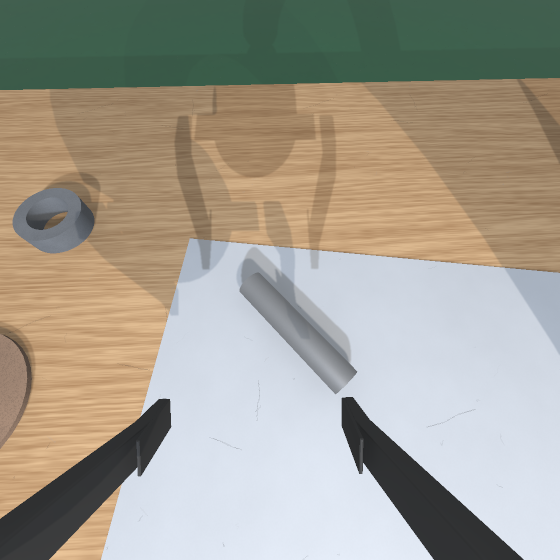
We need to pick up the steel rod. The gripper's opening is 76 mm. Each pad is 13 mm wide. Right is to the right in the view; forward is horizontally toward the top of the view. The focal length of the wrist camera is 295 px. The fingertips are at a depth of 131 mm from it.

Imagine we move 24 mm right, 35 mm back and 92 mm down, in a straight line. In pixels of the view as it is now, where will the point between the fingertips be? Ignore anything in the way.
(298, 470)

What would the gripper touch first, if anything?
The table
